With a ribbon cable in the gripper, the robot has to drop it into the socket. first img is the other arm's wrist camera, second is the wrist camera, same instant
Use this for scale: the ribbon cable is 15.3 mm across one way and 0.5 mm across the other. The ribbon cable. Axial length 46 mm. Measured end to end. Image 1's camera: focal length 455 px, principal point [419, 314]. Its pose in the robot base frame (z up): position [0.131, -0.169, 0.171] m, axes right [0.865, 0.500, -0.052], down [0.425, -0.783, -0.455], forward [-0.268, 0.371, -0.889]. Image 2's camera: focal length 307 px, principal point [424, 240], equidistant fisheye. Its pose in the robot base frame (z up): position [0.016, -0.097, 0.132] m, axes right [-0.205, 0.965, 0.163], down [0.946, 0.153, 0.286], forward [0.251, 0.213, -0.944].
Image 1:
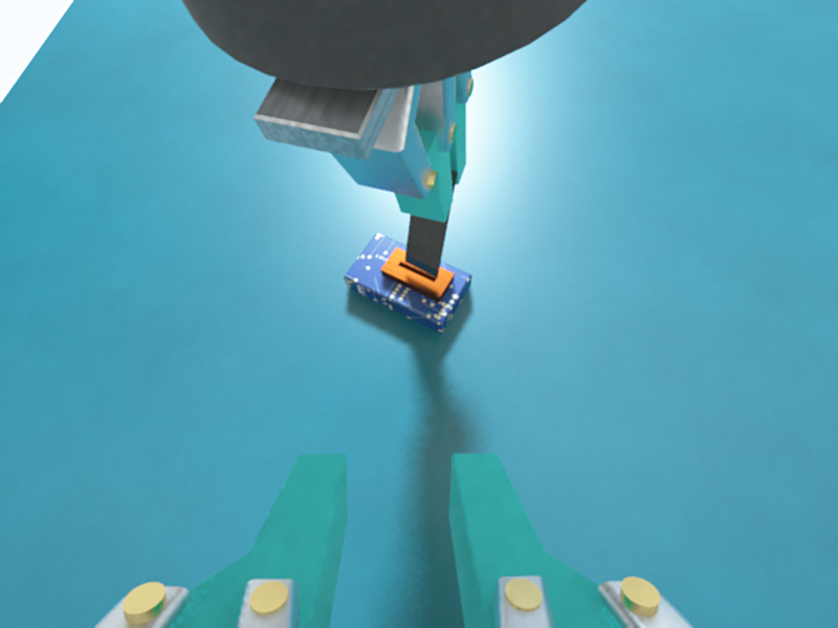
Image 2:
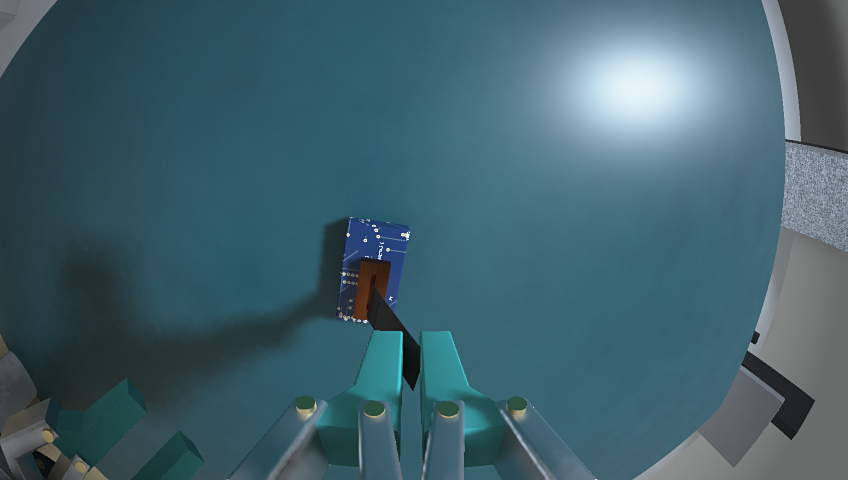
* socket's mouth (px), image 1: [417, 271]
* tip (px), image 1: [421, 269]
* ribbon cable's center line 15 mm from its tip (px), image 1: [425, 239]
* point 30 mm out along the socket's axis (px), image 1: [412, 224]
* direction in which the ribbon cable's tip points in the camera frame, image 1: [-0.11, 0.68, 0.73]
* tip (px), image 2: [369, 301]
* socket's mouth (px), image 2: [371, 293]
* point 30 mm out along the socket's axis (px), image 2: [372, 332]
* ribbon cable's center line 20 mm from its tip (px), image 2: [387, 327]
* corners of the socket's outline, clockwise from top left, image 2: [371, 274], [376, 275], [370, 310], [366, 309]
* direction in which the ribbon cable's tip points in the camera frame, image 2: [-0.46, -0.32, 0.83]
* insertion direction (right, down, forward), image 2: [-0.16, -0.29, 0.94]
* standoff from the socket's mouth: 4 mm
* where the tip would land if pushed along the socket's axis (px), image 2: [369, 297]
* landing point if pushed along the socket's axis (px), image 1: [421, 274]
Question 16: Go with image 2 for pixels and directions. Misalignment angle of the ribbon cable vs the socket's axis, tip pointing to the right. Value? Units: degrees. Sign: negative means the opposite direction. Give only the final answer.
-18.1
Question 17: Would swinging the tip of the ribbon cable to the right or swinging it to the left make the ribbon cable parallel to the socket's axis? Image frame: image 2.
right
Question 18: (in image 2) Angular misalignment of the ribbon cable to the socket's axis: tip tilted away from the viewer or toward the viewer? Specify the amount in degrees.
3.0° toward
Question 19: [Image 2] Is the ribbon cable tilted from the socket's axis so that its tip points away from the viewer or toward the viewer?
toward
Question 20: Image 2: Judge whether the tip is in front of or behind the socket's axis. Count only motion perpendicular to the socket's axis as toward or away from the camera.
behind
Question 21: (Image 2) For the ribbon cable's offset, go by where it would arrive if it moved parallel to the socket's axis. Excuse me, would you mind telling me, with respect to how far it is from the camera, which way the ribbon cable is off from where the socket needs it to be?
Too far from the camera
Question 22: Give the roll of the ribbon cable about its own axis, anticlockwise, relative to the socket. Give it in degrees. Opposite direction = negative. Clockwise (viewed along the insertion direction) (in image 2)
-2.3
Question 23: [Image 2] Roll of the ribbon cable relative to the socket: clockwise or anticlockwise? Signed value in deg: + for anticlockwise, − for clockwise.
-2.3
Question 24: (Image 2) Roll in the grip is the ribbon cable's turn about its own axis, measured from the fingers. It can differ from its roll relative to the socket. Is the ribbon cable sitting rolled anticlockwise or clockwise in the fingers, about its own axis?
clockwise
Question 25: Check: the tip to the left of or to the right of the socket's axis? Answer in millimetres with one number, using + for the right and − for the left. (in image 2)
-1
